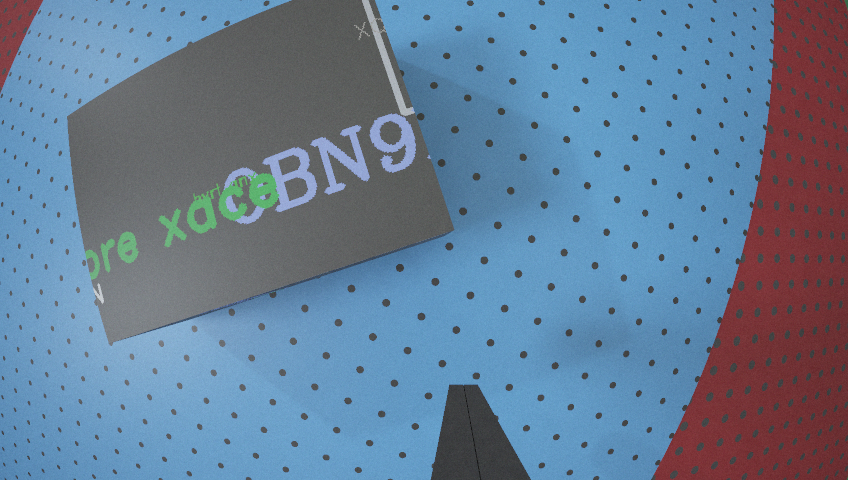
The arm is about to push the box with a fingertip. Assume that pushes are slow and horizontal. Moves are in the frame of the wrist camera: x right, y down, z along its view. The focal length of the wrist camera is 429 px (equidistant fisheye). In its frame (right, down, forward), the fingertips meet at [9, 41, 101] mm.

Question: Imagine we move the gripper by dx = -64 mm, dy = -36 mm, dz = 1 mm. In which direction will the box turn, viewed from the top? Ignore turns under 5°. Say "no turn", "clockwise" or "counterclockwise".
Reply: clockwise

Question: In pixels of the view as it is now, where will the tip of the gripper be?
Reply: [213, 259]

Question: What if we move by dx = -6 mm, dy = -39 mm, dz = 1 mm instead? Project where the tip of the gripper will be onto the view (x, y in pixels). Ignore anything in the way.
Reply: [439, 246]

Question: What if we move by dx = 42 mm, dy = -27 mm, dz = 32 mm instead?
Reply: [581, 282]
